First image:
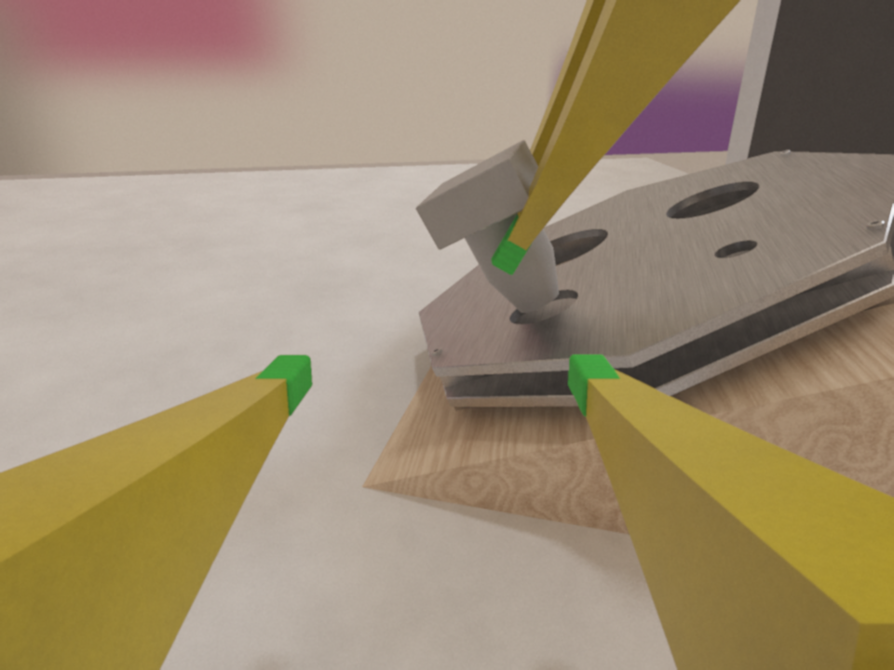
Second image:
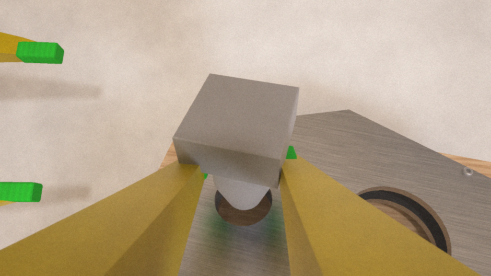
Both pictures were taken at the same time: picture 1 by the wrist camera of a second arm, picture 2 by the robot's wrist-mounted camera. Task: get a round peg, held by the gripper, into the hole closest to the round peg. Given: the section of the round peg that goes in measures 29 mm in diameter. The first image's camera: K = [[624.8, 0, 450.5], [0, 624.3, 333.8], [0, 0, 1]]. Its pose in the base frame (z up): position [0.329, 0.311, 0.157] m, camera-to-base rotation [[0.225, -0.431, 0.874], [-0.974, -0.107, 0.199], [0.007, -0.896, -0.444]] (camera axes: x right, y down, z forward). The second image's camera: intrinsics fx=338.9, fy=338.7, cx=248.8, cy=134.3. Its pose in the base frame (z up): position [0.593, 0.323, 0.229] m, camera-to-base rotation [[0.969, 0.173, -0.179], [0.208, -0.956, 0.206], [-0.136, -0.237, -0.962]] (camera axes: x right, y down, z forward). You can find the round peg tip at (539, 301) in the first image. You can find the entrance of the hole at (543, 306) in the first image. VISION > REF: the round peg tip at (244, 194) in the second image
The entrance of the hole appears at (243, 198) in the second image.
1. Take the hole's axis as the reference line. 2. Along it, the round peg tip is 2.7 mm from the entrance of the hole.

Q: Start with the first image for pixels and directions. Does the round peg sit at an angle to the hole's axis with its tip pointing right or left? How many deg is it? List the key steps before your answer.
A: Tip at (539, 301)
50 mm back along its center line: (481, 191)
If it were straight, that would be at (493, 186)
The difference has a component of 13.0 px left
At about 2.63 px/mm, that's 13.0 / 2.63 = 4.9 mm
Its rear end leans asin(4.9 / 50) = 6° that way, so its tip points right
So: Right, 6°
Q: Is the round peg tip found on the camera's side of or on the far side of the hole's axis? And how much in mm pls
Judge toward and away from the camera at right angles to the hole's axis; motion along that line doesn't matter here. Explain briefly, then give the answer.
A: The first image: tip at (539, 301), hole at (543, 306)
The second image: tip at (244, 194), hole at (243, 198)
Let g be the gap along the axis, d the offset away from the first image's camera, and s the offset to the right in the first image
s ≈ -0.8 mm
In the first image it looks 2.7 mm out along the axis: 0.94 g + 0.33 d = 2.7
In the second image it looks 0.7 mm across the axis (right is positive): 0.99 d - 0.11 s = 0.7
Solving: g = 2.7 mm, d = 0.6 mm
So: Far side, 0.6 mm
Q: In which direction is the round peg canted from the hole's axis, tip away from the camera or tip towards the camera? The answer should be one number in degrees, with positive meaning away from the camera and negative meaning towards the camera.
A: -1
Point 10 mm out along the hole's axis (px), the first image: (534, 284)
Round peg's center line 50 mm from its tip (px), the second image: (241, 125)
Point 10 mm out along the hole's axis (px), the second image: (242, 189)
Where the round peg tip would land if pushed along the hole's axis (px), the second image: (244, 197)
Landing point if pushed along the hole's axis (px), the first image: (541, 306)
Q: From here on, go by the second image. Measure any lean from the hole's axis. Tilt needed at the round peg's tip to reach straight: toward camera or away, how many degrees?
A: Away, 6°
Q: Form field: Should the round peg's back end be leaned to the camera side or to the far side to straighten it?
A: The back end should be leaned 6° to the camera side.
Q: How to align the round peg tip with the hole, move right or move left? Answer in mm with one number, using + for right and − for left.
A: -0.7
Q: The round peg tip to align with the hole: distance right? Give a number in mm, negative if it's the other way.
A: -0.7
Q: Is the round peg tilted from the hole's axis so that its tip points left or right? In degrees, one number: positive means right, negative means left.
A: -1
